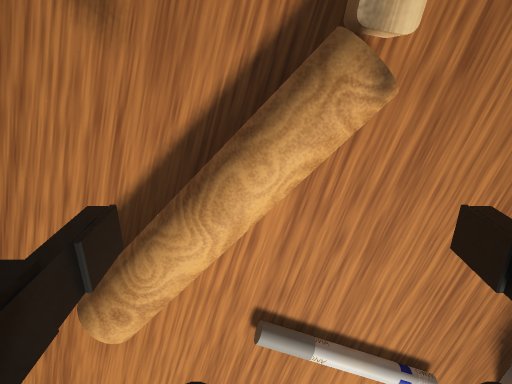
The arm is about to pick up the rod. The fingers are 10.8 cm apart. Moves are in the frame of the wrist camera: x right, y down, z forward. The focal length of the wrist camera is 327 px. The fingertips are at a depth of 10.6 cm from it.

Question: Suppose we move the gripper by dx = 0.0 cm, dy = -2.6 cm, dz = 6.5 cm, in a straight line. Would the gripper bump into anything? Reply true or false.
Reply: false
